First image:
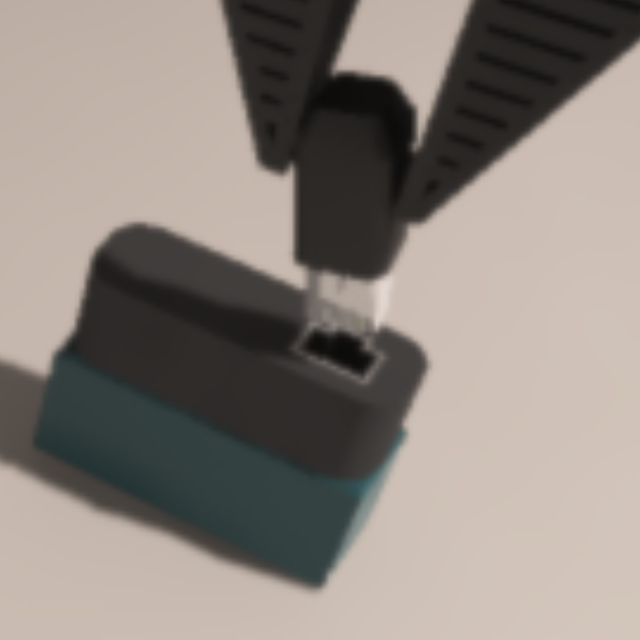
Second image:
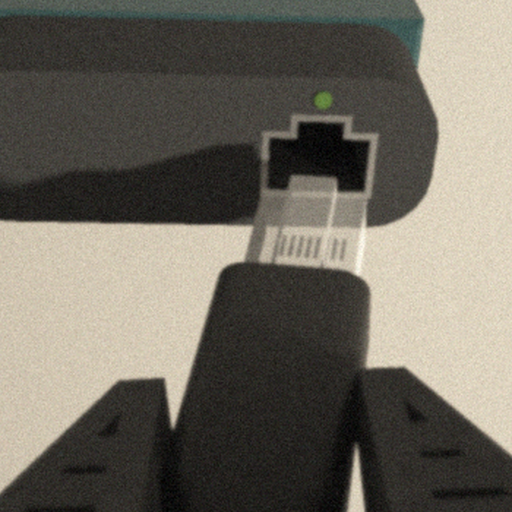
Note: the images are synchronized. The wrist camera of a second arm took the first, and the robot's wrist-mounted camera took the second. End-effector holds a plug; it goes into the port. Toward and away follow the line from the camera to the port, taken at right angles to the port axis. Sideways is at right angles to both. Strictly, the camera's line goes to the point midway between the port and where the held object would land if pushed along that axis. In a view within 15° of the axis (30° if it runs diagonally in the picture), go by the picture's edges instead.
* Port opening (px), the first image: (338,352)
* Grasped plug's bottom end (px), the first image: (346,313)
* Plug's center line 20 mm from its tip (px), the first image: (351,224)
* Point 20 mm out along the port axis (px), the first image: (374,260)
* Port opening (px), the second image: (318,165)
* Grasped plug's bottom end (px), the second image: (315,212)
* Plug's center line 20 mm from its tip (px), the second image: (288,345)
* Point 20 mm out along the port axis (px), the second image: (331,256)
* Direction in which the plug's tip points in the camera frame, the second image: [0.17, -0.72, 0.67]
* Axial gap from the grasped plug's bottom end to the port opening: 0.92 cm
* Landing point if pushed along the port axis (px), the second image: (310,174)
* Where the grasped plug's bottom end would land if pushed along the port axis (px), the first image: (330,354)

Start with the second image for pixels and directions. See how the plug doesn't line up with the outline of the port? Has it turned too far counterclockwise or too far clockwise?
counterclockwise

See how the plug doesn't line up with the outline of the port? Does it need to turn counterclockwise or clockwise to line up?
clockwise

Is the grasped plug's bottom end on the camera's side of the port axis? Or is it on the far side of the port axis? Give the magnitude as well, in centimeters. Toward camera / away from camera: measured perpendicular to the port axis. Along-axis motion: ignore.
0.11 cm to the far side

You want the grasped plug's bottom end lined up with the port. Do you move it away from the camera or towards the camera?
Towards

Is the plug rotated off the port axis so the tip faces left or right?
Right

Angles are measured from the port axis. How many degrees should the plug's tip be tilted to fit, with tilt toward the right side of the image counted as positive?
-12.7°

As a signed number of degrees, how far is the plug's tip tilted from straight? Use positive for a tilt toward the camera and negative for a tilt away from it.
+9.2°

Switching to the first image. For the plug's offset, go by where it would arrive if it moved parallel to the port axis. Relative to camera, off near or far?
Near
